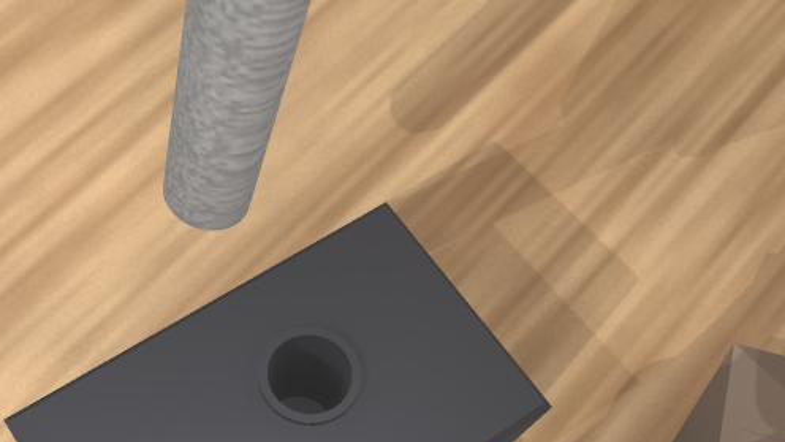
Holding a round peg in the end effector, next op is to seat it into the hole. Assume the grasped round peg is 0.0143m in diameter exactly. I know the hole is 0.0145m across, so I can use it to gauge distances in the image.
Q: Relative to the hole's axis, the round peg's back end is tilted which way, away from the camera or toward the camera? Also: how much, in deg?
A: Away, 3°
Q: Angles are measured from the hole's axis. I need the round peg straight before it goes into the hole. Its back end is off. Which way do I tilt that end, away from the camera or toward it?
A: Toward the camera.
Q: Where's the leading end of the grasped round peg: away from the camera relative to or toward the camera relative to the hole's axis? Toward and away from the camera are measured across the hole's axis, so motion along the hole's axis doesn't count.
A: Away
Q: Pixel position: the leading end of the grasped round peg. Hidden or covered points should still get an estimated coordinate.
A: (205, 200)
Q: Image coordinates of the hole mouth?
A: (309, 373)
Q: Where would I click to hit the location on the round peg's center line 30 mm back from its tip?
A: (235, 56)
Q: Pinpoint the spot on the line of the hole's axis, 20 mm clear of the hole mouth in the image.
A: (321, 320)
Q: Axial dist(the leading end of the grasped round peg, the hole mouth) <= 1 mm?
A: No
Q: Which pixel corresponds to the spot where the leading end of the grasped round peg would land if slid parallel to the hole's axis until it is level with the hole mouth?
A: (208, 239)
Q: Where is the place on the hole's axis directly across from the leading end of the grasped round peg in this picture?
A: (316, 345)
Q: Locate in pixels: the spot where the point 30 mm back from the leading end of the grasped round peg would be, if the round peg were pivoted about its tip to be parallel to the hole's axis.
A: (194, 59)
